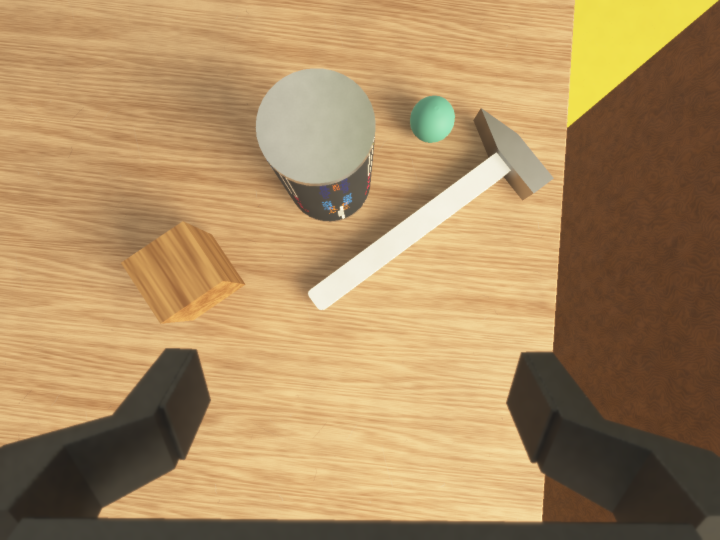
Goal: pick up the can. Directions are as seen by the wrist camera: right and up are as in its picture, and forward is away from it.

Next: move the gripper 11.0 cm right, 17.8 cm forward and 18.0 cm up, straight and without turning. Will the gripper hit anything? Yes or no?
No
